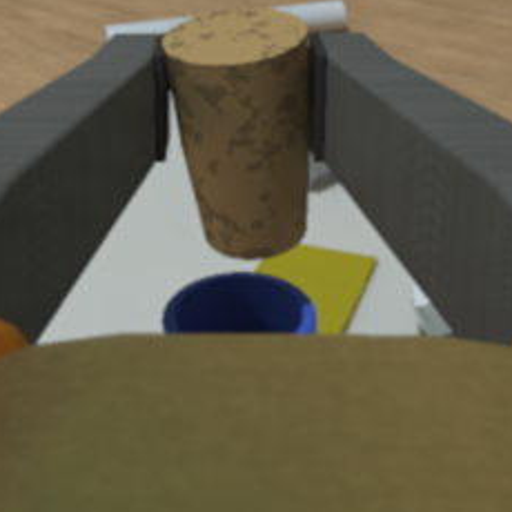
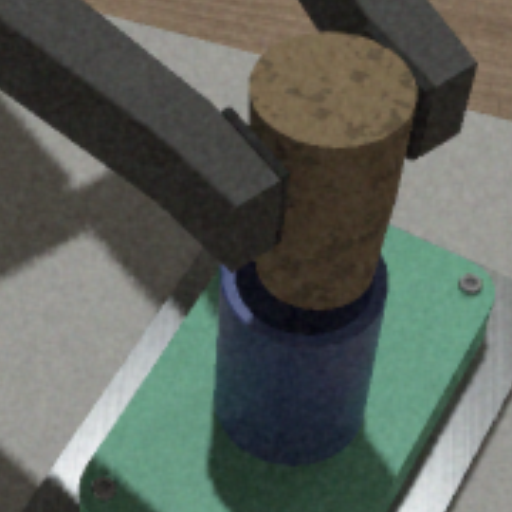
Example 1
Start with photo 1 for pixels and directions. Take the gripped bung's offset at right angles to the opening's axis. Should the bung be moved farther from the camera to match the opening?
No

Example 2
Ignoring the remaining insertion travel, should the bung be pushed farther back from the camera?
No.

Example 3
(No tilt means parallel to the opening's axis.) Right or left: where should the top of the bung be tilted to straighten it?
right

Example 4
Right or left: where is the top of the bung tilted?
left

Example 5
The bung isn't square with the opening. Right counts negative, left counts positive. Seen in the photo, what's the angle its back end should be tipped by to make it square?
-4°

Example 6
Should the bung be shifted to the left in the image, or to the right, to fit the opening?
It should be shifted to the left.

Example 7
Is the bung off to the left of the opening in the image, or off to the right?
It's off to the right.

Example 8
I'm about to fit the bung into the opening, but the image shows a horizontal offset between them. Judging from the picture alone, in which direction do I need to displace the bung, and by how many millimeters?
Left, 3.7 mm.

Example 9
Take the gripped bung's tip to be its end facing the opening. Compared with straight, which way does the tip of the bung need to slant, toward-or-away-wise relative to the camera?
Toward the camera
